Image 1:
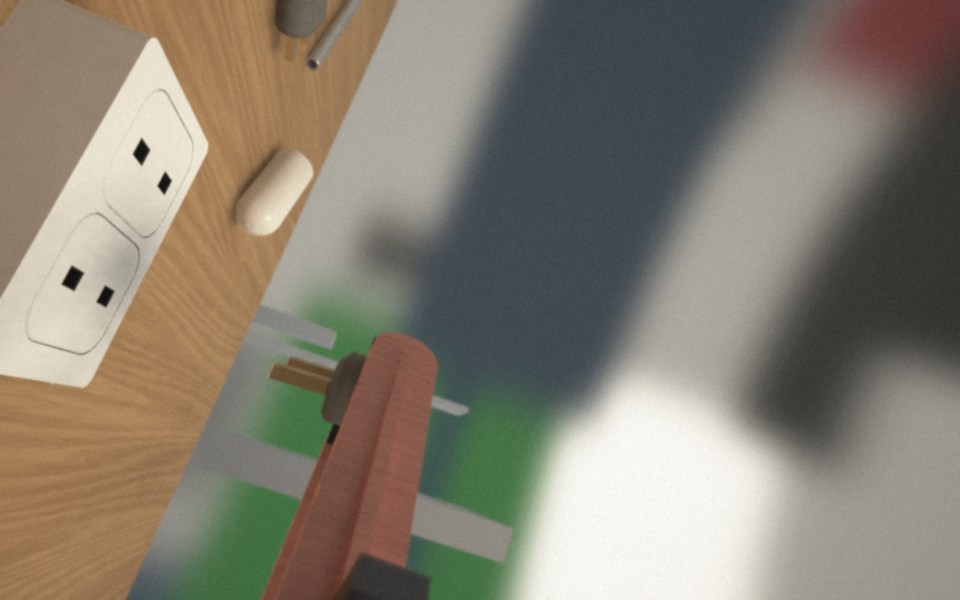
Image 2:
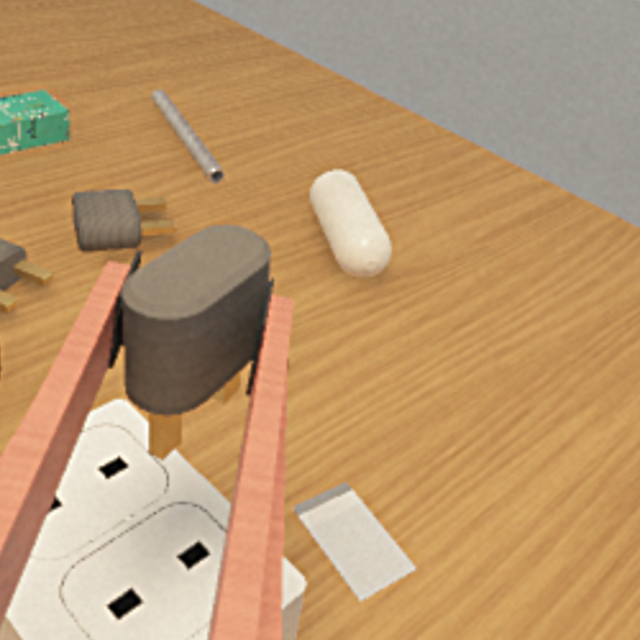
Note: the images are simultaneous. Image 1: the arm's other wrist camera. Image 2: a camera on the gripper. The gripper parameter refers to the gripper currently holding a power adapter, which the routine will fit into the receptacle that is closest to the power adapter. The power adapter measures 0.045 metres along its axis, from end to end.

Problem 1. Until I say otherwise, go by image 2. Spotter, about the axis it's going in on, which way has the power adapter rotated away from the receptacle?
Counterclockwise
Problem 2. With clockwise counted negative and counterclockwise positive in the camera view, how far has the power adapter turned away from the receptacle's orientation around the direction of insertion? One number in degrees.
+13°
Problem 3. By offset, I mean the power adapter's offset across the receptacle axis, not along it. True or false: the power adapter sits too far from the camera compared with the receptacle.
True
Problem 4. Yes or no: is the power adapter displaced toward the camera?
No
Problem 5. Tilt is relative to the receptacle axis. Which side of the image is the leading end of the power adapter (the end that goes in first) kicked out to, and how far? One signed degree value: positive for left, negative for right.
-2°
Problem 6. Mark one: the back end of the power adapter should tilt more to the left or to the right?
right
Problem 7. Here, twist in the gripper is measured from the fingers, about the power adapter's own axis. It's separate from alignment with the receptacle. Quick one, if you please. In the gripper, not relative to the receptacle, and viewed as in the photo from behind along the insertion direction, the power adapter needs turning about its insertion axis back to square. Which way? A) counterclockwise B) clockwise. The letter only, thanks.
A
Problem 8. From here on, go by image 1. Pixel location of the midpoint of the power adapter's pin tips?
(280, 365)
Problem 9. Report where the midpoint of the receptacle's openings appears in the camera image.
(90, 288)
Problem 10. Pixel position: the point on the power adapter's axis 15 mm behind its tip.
(328, 380)
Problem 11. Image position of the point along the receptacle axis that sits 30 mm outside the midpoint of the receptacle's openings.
(196, 324)
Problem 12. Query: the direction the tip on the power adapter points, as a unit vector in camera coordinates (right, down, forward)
[-0.94, -0.32, -0.11]
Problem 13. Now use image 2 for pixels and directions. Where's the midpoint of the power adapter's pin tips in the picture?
(196, 421)
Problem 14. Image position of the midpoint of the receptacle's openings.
(160, 578)
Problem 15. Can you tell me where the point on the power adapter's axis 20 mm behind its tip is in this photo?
(198, 355)
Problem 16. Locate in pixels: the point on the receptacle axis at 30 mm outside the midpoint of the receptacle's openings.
(164, 500)
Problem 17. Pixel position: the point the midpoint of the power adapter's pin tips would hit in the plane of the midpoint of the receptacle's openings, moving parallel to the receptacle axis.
(185, 572)
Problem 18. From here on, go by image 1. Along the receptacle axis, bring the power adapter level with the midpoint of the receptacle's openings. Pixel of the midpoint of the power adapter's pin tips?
(94, 301)
